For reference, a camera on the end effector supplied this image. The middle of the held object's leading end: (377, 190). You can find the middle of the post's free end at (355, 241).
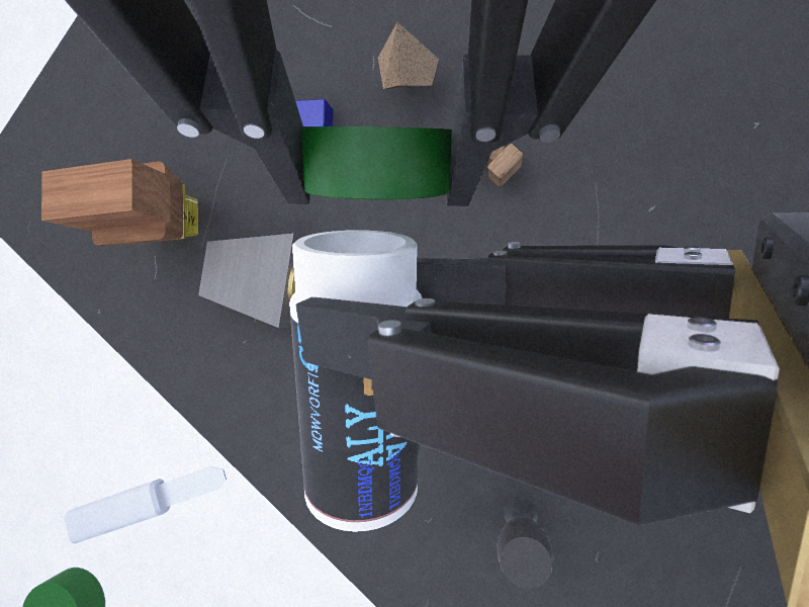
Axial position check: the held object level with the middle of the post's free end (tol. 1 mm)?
No
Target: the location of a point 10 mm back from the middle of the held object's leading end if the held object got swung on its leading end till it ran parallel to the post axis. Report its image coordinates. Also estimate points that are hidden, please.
(377, 156)
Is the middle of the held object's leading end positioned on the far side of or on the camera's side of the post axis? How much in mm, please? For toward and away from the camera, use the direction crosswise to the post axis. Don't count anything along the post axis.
2 mm to the far side
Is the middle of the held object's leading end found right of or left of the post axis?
Right
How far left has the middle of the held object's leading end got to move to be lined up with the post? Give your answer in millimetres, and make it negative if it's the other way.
7
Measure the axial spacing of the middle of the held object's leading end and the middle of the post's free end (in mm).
15
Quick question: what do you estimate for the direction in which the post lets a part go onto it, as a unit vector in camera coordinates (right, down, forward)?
[-0.01, 0.94, 0.33]
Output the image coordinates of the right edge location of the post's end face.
(414, 241)
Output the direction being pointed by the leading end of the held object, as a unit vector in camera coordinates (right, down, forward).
[-0.01, 0.94, 0.33]
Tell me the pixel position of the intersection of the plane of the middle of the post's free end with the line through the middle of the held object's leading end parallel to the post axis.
(378, 239)
